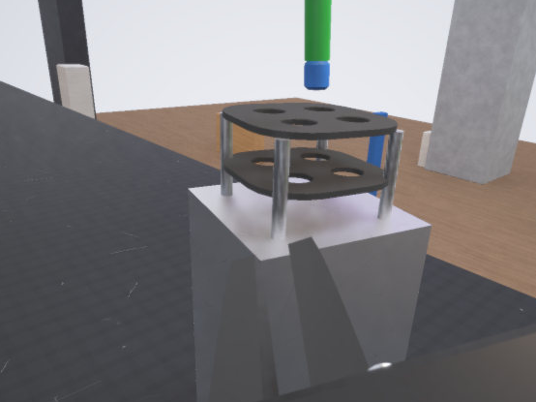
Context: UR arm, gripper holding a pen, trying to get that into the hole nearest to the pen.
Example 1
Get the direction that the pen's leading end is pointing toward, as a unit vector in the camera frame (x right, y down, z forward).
[0.01, 0.92, 0.40]

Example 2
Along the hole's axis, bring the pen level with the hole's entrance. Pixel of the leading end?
(313, 124)

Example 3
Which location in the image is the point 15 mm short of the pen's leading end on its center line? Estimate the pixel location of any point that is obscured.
(317, 38)

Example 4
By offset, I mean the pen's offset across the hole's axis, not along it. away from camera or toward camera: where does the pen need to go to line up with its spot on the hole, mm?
away from camera, 3.8 mm

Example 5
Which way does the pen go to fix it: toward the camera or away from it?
Away from the camera, 3.8 mm.

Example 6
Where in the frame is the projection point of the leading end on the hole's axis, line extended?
(301, 87)

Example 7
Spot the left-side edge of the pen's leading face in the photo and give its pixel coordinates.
(307, 89)

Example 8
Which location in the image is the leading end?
(316, 89)

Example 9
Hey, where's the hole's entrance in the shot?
(298, 121)

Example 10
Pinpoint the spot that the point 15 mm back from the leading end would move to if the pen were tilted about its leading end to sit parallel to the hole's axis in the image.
(320, 38)

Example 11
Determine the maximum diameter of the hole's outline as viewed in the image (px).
37

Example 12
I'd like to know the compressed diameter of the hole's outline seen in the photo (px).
7
